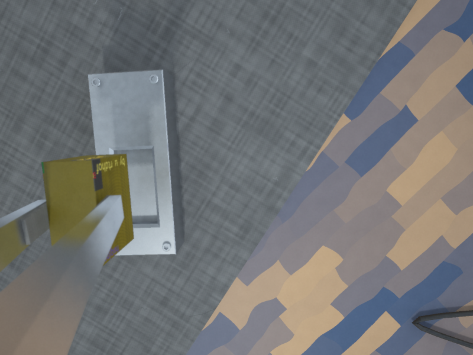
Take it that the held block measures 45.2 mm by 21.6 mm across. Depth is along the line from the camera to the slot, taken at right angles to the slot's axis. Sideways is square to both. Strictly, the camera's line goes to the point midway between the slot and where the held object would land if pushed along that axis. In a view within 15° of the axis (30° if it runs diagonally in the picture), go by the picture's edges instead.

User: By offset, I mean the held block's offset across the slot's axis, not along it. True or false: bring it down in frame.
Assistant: True
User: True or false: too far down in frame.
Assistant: False
